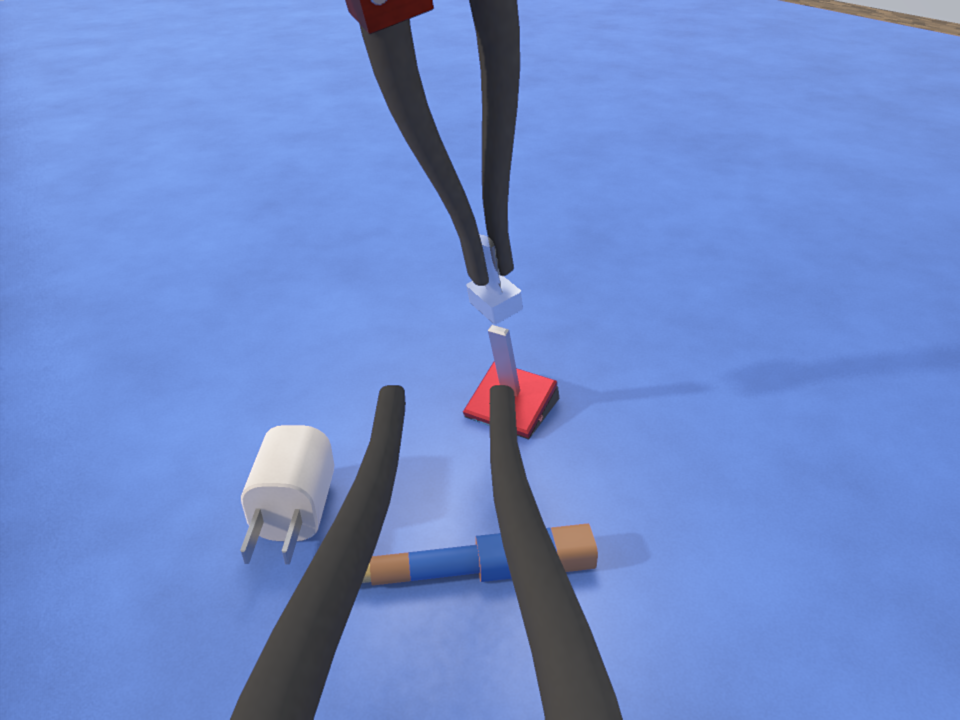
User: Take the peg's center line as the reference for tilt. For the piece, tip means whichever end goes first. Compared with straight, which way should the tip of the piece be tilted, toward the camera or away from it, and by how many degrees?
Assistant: Away from the camera, 5°
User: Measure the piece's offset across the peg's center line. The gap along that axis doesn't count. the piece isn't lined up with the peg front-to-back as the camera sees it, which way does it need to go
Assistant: forward, toward the camera
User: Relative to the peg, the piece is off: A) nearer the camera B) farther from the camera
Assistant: B
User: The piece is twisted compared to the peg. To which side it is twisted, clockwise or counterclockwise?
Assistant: Clockwise
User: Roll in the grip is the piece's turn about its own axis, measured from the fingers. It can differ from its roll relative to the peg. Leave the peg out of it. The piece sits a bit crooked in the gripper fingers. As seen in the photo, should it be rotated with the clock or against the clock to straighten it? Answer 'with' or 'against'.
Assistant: with
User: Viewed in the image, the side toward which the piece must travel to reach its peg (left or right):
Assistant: Left
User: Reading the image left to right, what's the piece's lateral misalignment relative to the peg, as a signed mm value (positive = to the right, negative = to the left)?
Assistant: +1.0 mm
